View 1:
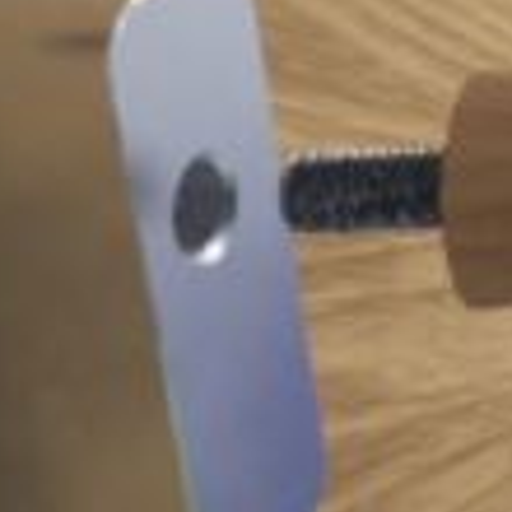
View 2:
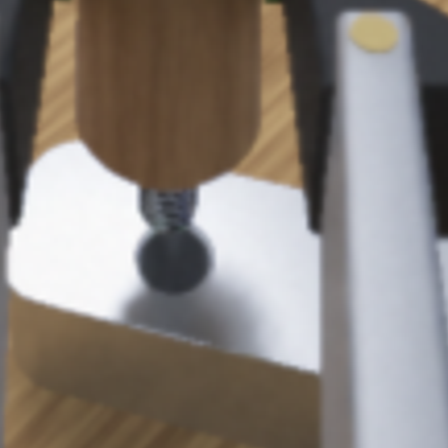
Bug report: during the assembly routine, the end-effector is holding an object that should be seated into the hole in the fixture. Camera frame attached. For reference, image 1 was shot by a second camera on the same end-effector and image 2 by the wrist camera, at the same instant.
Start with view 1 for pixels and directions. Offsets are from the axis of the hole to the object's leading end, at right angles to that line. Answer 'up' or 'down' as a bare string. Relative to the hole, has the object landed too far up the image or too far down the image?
up
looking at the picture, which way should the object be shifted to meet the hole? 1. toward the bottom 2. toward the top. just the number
1
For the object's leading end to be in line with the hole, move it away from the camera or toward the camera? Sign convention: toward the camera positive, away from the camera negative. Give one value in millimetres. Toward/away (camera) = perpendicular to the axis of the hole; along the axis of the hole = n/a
0
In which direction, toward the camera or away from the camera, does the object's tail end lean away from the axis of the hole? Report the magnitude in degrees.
away, 1.9°
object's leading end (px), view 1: (296, 191)
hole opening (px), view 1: (206, 206)
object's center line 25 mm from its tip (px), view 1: (503, 186)
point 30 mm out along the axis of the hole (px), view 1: (451, 206)
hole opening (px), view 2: (174, 255)
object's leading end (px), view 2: (167, 207)
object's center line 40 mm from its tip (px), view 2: (168, 24)
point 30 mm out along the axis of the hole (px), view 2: (174, 136)
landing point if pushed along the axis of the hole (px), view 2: (167, 247)
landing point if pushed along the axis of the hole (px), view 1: (210, 191)
